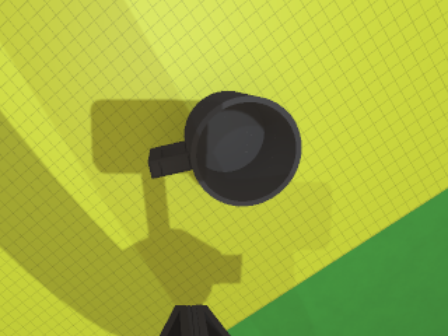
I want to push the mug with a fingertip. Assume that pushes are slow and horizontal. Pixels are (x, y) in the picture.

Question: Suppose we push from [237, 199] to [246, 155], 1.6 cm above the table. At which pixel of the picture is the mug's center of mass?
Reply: [224, 143]

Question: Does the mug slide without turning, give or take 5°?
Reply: No
